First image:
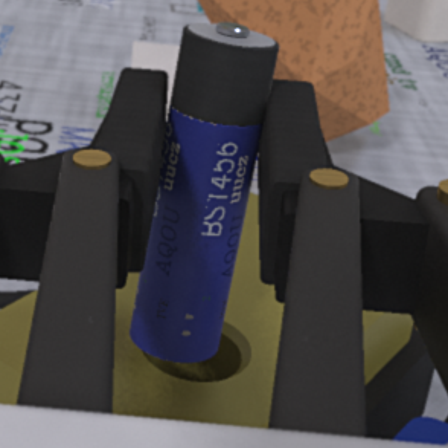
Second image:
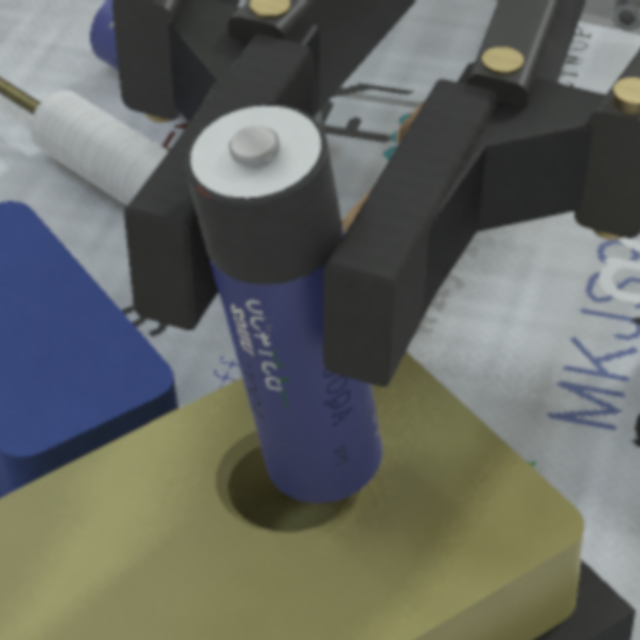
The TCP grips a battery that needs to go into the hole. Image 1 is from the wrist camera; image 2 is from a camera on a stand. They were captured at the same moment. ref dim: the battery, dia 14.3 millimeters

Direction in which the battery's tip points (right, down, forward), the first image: [-0.17, 0.95, 0.26]
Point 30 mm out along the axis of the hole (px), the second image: (274, 292)
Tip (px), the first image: (173, 340)
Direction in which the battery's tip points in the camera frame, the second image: [0.13, 0.60, 0.79]
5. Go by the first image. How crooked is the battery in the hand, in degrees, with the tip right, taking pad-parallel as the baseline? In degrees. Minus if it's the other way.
-6
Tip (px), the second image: (324, 456)
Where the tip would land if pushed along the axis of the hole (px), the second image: (325, 469)
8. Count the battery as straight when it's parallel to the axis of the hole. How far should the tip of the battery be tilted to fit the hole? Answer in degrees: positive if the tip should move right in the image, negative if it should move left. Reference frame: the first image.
+3°
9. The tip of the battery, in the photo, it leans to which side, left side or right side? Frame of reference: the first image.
left
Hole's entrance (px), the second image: (289, 476)
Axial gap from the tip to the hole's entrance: 2.3 mm
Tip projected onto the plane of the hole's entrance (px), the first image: (171, 352)
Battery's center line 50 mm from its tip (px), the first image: (231, 34)
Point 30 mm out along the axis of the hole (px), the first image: (218, 180)
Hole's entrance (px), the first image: (195, 345)
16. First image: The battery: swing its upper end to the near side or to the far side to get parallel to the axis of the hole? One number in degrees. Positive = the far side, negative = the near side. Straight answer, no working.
-7
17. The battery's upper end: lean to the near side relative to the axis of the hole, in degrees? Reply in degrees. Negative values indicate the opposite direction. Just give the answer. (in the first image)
-7
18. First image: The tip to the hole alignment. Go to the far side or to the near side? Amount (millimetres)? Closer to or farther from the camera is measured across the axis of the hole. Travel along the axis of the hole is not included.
Far side, 2.7 mm
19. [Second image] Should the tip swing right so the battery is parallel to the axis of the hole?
No
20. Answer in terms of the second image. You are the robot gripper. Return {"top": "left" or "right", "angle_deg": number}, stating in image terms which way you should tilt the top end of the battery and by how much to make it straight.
{"top": "right", "angle_deg": 6}
